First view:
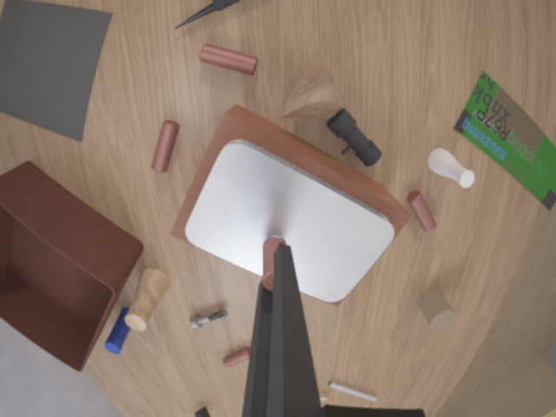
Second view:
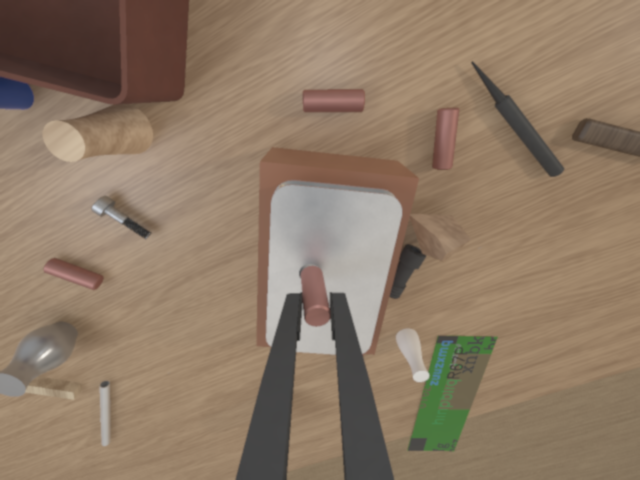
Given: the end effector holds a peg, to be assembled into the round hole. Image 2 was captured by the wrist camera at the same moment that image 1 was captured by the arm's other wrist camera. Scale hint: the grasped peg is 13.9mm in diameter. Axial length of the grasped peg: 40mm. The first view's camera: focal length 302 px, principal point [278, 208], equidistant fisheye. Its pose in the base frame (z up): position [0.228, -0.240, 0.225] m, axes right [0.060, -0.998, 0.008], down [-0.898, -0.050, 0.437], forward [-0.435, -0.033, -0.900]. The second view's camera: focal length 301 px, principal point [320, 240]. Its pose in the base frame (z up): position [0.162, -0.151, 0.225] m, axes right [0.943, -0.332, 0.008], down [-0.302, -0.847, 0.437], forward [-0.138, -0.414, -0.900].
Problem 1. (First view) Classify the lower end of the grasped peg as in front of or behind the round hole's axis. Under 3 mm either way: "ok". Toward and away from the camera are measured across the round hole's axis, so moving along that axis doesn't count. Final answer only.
ok

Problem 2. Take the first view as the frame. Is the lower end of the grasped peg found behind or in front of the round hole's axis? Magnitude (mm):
In front, 1.6 mm

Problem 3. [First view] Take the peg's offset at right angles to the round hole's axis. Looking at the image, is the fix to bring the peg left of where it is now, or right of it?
The fix is to bring it right.

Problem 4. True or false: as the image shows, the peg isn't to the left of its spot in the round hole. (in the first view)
False
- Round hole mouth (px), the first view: [275, 245]
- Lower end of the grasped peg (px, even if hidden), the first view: [273, 245]
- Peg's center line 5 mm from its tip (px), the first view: [273, 249]
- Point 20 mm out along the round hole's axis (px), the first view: [275, 263]
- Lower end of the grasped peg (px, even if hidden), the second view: [311, 274]
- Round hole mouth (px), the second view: [310, 273]
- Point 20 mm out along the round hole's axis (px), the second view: [309, 292]
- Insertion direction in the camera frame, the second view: [-0.01, -0.44, 0.90]
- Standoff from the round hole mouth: 3.5 mm
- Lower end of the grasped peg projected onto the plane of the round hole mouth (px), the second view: [311, 271]
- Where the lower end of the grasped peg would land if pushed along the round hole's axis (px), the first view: [273, 242]

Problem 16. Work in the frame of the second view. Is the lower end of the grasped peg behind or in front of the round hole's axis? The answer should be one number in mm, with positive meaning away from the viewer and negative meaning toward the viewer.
-1.7

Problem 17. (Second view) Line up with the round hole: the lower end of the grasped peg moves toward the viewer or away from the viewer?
Away

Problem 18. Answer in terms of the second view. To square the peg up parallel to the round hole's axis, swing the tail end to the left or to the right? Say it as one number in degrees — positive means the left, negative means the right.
5.3

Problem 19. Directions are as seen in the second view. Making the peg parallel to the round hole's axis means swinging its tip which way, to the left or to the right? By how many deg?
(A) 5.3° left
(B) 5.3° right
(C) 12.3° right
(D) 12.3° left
B
